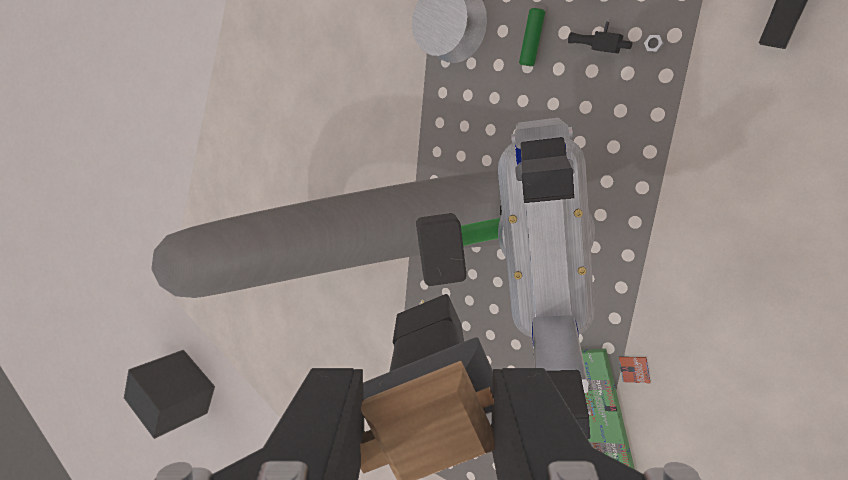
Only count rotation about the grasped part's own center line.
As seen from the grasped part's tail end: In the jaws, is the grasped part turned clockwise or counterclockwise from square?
Counterclockwise
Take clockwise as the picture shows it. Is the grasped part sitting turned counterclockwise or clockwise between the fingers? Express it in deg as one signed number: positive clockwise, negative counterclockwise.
-24
